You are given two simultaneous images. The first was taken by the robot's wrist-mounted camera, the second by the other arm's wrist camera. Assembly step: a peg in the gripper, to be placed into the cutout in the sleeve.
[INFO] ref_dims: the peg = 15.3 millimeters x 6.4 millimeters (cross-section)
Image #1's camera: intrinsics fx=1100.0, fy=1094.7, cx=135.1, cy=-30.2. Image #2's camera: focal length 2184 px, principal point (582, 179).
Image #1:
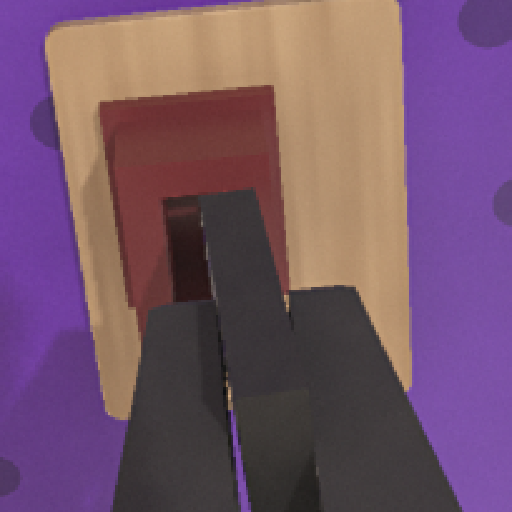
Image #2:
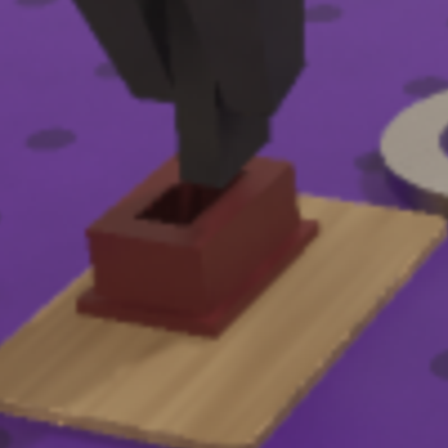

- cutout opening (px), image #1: (202, 255)
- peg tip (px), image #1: (233, 247)
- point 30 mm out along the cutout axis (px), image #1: (217, 448)
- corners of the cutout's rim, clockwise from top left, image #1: (161, 200), (228, 193), (240, 308), (176, 313)
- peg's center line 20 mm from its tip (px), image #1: (260, 368)
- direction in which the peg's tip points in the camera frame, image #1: [-0.05, -0.37, 0.93]
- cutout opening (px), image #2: (192, 194)
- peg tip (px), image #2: (226, 159)
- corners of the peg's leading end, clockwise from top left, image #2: (179, 180), (231, 132), (271, 140), (221, 188)
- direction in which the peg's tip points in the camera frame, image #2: [-0.02, 0.88, 0.48]
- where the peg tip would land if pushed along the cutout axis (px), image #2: (229, 185)
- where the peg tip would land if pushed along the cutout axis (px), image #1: (231, 226)
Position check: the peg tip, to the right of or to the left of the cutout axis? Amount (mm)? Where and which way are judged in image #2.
5 mm right
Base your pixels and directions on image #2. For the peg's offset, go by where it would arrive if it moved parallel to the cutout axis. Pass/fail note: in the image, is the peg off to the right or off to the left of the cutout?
Off to the right
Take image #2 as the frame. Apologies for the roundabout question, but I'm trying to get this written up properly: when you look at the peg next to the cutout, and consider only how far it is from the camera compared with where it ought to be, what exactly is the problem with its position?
It's too far from the camera
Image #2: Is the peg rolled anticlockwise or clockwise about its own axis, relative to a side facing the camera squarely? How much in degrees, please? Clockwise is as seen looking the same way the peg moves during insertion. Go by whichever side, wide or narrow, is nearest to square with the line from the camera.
29° clockwise
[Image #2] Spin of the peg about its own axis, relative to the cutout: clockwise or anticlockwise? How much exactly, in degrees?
2° anticlockwise
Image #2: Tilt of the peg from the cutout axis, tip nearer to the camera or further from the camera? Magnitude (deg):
2° further
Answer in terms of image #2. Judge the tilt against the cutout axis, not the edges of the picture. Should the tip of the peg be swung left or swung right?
It should be swung right.
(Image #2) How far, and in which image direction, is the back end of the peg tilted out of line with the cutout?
3° to the right
